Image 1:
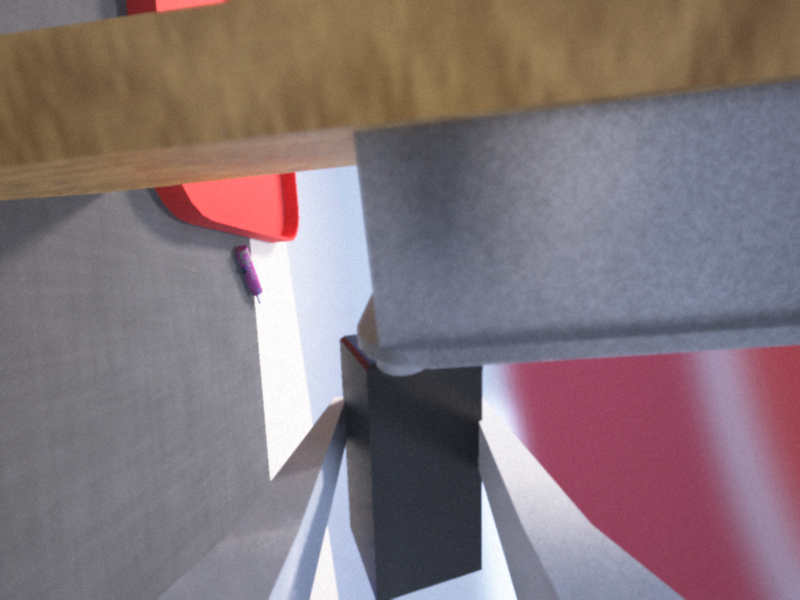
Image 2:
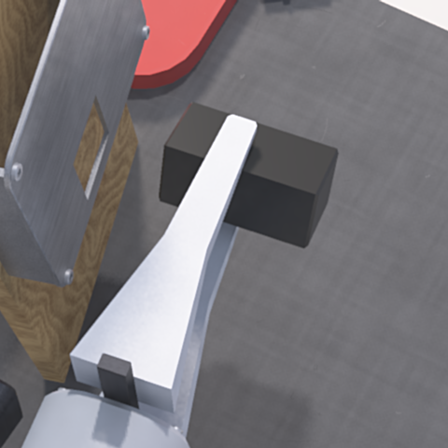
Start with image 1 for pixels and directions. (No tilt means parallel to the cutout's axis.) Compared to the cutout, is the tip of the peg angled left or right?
Right.

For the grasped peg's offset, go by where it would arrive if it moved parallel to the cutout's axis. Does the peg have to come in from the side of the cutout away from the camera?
Yes

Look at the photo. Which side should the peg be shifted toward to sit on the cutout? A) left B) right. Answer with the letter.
B

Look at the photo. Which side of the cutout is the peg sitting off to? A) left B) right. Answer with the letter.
A

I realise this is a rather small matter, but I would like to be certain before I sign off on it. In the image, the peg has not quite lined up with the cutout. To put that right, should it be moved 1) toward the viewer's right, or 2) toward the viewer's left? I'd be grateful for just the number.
1

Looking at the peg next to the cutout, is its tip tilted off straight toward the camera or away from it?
Its tip is tilted off away from the camera.
